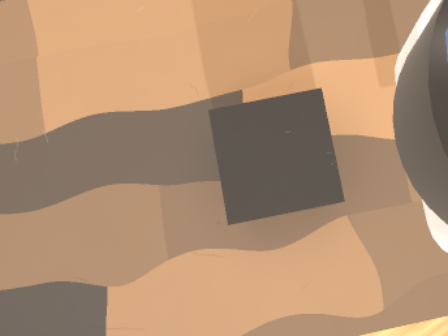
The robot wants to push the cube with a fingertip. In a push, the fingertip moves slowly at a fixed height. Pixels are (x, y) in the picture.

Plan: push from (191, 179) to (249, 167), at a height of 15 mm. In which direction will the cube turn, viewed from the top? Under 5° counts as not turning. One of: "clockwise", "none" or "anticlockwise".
none
